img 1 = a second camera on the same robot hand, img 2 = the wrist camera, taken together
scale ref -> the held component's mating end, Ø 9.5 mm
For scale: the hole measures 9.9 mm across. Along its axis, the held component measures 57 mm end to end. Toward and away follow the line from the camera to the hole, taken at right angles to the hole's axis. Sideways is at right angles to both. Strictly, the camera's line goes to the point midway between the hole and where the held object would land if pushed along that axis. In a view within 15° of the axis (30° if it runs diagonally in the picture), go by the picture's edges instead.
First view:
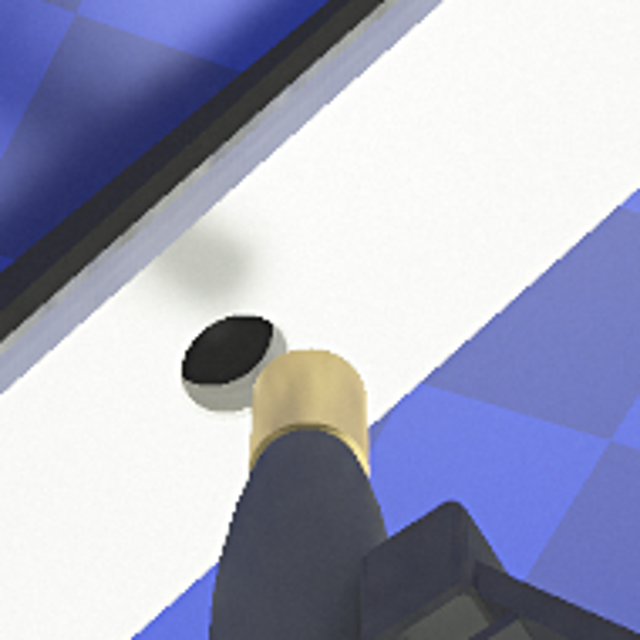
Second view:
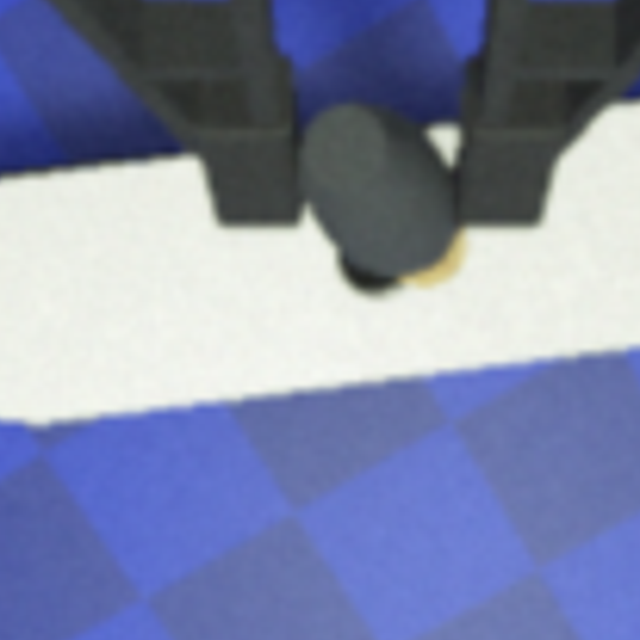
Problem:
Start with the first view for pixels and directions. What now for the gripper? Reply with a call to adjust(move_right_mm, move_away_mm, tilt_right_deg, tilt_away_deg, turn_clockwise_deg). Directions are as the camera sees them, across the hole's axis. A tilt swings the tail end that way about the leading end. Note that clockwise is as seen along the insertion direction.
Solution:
adjust(-4.1, 3.3, 15, 13, 0)

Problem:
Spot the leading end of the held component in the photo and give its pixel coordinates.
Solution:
(309, 396)

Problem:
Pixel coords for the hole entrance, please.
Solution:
(236, 366)

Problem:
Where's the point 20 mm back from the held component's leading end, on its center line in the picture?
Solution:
(307, 527)

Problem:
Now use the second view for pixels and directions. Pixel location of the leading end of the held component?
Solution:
(427, 247)

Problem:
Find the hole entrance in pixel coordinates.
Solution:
(377, 257)

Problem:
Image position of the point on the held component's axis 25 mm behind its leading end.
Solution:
(397, 212)

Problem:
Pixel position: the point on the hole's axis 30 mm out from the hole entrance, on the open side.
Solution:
(403, 293)

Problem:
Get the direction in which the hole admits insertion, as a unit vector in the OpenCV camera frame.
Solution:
[-0.09, -0.32, 0.94]

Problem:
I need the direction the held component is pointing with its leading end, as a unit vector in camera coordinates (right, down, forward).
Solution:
[0.14, -0.07, 0.99]

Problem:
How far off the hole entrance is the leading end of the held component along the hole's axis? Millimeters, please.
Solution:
13.1 mm

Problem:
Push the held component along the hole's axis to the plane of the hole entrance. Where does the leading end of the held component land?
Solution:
(414, 234)

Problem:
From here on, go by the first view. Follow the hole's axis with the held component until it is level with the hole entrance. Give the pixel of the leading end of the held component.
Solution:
(261, 316)

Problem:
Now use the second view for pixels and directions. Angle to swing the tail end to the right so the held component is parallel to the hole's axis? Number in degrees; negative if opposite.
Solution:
13

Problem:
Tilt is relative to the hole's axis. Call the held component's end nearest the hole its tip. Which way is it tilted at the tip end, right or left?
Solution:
right

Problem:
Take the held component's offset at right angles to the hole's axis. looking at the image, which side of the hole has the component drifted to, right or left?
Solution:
right

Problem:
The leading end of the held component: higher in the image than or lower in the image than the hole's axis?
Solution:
higher
